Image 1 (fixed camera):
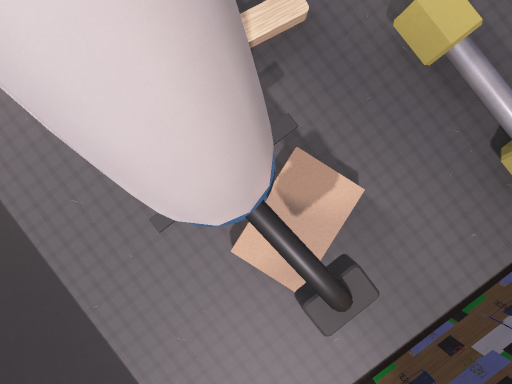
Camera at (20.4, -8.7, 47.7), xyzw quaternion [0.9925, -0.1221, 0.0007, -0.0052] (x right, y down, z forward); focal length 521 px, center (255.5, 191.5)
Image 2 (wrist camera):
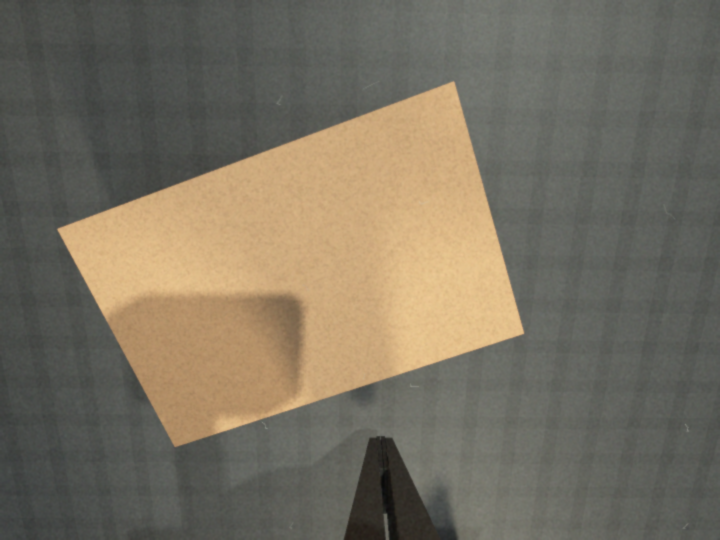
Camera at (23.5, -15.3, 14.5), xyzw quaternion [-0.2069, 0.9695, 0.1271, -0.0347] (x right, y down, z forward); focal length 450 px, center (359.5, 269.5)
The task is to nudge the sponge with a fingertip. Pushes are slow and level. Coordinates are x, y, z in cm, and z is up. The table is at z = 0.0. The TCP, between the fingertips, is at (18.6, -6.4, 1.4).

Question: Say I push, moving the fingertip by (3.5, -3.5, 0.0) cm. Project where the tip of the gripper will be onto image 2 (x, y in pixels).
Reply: (326, 329)

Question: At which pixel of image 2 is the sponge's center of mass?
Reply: (305, 268)

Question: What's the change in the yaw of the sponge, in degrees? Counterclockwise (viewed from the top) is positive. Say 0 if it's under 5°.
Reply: 0

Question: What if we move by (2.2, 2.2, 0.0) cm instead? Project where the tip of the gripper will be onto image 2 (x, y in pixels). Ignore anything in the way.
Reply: (296, 484)
